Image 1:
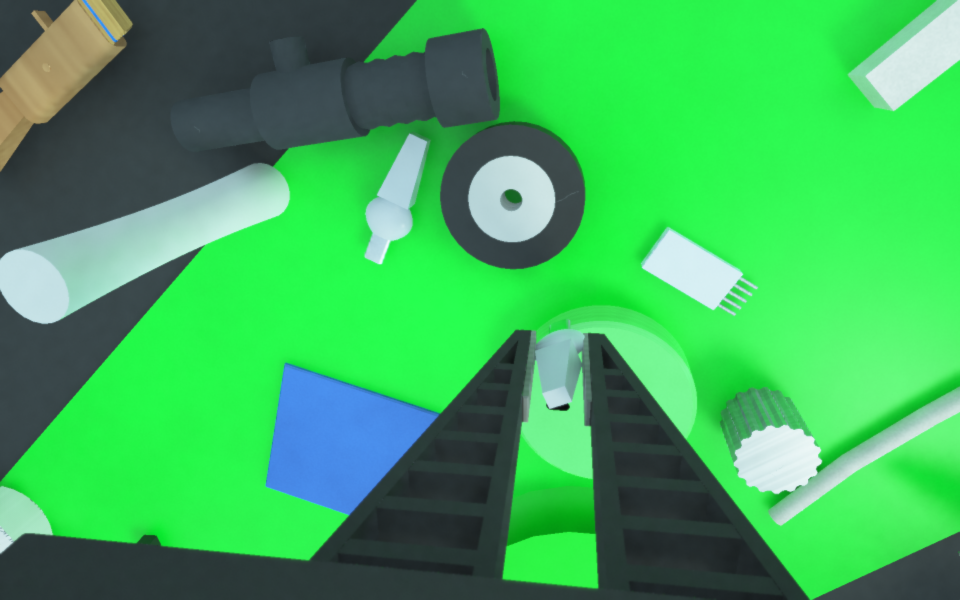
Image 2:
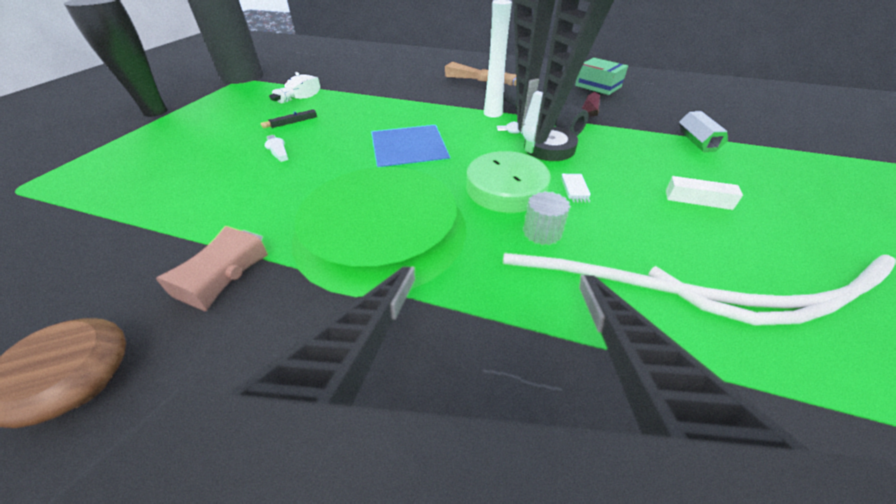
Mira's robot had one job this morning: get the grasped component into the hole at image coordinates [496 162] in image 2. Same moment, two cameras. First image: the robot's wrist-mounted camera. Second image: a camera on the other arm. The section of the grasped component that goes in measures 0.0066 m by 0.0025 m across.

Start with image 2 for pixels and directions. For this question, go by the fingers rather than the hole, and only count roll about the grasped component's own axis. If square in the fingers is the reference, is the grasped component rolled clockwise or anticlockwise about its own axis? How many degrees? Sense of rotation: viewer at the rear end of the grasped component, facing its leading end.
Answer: 24 degrees anticlockwise
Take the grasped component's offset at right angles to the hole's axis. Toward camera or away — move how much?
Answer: 18.5 mm toward the camera.
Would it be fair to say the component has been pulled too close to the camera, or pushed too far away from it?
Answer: pushed
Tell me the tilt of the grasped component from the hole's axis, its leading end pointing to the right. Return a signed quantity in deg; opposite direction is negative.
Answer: -1
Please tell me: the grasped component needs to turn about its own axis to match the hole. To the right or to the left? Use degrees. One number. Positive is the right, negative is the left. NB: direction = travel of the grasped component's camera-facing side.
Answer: -24
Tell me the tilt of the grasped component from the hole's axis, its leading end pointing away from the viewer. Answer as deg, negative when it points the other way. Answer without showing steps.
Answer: 1
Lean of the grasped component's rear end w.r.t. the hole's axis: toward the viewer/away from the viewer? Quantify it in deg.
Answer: 1 degree toward
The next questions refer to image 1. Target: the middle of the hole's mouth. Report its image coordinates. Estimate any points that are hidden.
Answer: x=557, y=406
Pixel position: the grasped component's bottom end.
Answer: x=559, y=324
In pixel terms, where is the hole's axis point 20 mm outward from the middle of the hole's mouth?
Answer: x=554, y=442
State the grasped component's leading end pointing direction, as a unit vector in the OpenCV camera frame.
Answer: [0.14, -0.37, 0.92]
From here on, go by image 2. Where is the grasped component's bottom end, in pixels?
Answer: x=528, y=151
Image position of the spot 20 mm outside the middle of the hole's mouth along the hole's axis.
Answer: x=499, y=136
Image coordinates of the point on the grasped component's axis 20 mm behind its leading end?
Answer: x=533, y=125
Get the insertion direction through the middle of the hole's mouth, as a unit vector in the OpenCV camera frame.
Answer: [0.01, 0.72, 0.70]
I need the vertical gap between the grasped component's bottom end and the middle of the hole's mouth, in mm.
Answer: 1.0
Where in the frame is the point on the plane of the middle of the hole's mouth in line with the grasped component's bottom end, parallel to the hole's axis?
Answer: x=528, y=152
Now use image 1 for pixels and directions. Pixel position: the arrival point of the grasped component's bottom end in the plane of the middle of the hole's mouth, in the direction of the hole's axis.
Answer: x=560, y=323
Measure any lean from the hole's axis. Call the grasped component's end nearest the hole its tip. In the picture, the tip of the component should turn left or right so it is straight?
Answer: right
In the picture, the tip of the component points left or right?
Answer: left
